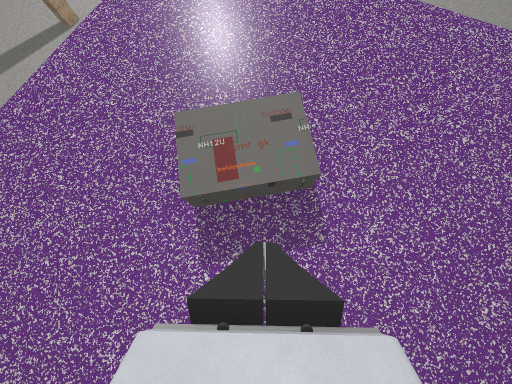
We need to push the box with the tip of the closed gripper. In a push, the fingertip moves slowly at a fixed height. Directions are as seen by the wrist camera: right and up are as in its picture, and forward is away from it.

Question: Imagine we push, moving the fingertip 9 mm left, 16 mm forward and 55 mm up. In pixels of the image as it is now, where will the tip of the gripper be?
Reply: [251, 174]

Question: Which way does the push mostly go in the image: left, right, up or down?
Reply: up

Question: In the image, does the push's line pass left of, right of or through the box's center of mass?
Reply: Through it

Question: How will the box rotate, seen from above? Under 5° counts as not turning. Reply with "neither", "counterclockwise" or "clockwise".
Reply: neither

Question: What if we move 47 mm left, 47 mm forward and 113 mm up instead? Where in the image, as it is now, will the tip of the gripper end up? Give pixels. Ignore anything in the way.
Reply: [210, 113]

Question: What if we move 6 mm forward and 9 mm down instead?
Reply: [264, 261]

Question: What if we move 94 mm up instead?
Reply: [264, 116]

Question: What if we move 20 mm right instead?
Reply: [293, 251]
